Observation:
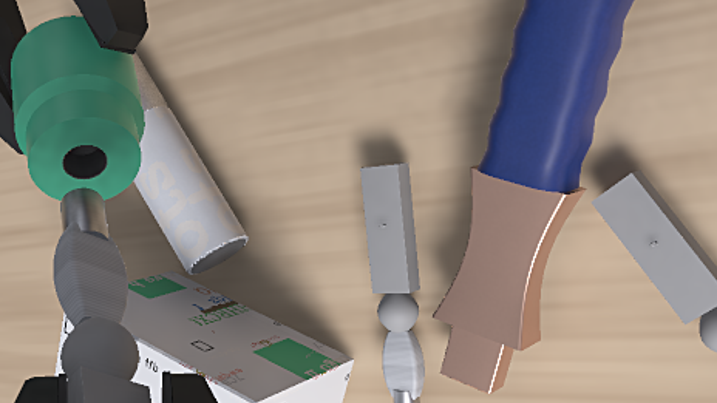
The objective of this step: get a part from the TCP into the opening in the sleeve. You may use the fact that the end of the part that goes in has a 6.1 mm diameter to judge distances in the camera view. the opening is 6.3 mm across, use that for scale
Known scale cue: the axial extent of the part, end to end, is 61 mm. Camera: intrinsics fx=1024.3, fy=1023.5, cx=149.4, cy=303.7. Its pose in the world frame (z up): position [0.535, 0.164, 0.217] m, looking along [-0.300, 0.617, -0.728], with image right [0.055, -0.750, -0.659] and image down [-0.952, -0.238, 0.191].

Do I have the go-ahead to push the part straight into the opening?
No. Move the part 1.2 mm right and 1.3 mm farther from the camera. Then slide it straight in.

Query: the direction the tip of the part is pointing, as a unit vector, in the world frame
[0.52, 0.67, -0.53]

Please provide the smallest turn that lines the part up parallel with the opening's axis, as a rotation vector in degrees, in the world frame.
[0, 0, 0]

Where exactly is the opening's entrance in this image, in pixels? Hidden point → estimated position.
(85, 162)

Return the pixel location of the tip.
(81, 203)

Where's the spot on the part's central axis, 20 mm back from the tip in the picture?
(94, 314)

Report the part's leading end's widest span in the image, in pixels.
44

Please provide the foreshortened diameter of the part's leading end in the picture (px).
32

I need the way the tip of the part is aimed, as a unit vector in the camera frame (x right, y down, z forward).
[-0.12, -0.76, 0.64]

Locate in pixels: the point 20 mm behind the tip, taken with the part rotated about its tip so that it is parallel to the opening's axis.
(95, 313)

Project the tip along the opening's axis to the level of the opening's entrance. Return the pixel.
(76, 156)

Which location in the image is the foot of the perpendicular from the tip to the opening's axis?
(91, 209)
